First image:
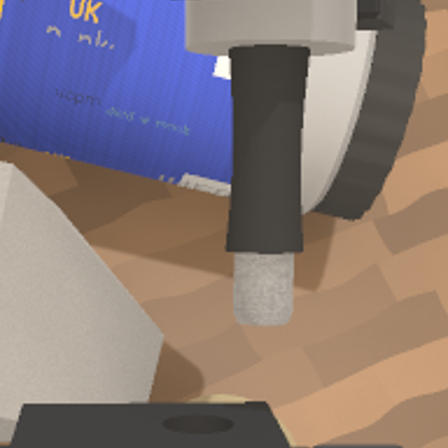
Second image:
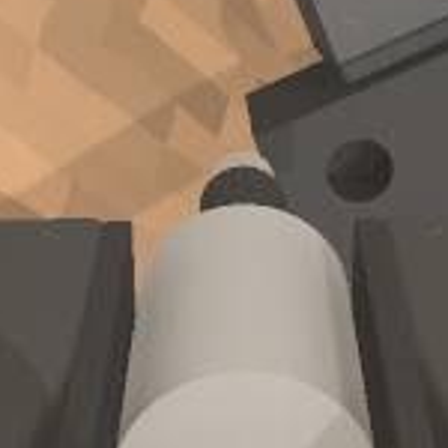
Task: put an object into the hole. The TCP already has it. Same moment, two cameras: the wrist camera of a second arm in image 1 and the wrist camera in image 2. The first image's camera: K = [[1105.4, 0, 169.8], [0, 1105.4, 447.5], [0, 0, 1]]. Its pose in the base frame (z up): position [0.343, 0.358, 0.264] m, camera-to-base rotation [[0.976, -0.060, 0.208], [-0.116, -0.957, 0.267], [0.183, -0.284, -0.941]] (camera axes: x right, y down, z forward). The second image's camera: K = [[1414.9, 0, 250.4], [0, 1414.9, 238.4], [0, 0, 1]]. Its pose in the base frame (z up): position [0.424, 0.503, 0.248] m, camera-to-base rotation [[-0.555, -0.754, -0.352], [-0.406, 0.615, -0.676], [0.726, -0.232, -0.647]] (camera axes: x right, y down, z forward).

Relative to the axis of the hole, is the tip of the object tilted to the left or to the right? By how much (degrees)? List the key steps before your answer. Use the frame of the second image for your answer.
Tip at (242, 177)
30 mm back along its center line: (243, 311)
If it were straight, that would be at (260, 306)
The difference has a component of 17.8 px to the left
At about 12.19 px/mm, that's 17.8 / 12.19 = 1.5 mm
Its back end leans asin(1.5 / 30) = 3° that way, so its tip points to the right
=> Right, 3°

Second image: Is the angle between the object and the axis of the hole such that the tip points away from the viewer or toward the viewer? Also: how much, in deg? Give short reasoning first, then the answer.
Tip at (242, 177)
30 mm back along its center line: (243, 311)
If it were straight, that would be at (260, 306)
The difference has a component of 0.8 px away from the viewer
At about 11.02 px/mm, that's 0.8 / 11.02 = 0.1 mm
Its back end leans asin(0.1 / 30) = 0° that way
=> 0°

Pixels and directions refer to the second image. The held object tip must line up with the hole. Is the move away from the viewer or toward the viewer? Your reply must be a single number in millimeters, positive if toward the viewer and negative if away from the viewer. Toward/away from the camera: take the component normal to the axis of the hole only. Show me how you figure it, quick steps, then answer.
The second image: tip at (242, 177), hole at (360, 171)
The first image: tip at (262, 322), hole at (198, 423)
Let g be the gap along the axis, d the offset away from the second image's camera, and s the offset to the right in the second image
s ≈ -12.0 mm
In the second image it looks -3.4 mm out along the axis: 0.37 g + 0.92 d + 0.1 s = -3.4
In the first image it looks 11.1 mm out along the axis: 0.96 g + 0.03 d - 0.27 s = 11.1
Solving: g = 8.4 mm, d = -5.8 mm
=> -5.8
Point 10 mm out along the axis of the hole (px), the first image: (199, 326)
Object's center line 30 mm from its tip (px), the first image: (270, 29)
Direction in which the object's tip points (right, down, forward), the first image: [-0.01, 0.97, 0.24]
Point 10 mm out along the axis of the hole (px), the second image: (372, 205)
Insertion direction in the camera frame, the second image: [-0.05, -0.39, 0.92]
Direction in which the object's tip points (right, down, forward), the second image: [-0.01, -0.40, 0.92]
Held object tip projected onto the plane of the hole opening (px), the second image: (238, 150)
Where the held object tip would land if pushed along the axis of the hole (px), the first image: (260, 397)

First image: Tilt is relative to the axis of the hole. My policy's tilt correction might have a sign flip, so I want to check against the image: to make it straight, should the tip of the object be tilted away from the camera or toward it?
The tip should be tilted away from the camera.

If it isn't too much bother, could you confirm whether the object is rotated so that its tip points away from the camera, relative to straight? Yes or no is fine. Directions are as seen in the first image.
No

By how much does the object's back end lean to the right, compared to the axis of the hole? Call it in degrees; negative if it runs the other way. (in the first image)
0
